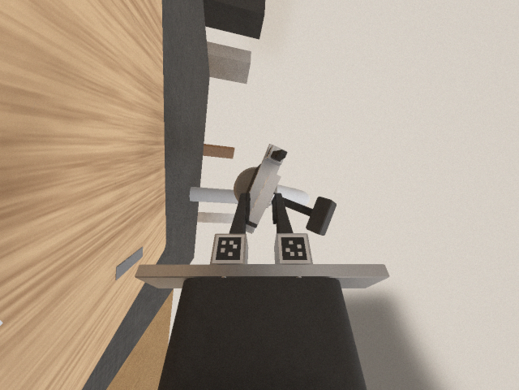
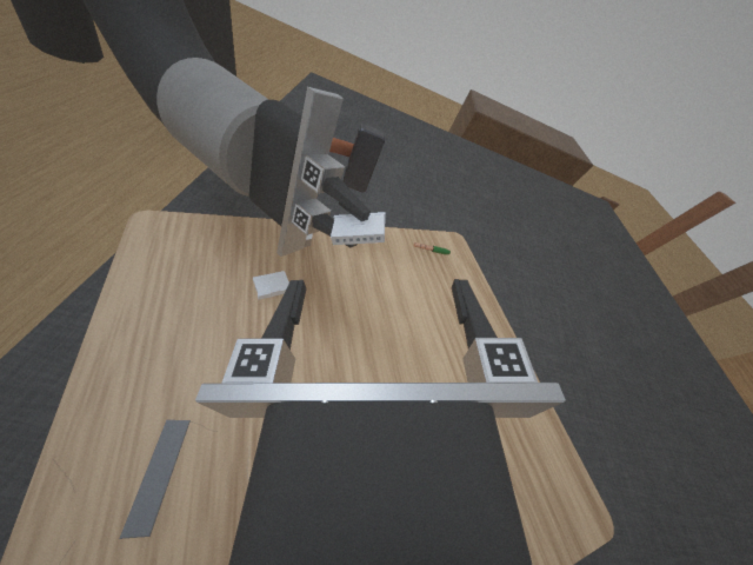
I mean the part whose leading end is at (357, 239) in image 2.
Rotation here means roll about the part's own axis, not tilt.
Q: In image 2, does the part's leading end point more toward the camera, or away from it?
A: toward

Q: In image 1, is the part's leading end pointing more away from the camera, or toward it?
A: away

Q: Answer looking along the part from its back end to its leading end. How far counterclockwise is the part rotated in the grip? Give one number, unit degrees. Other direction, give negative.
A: -26
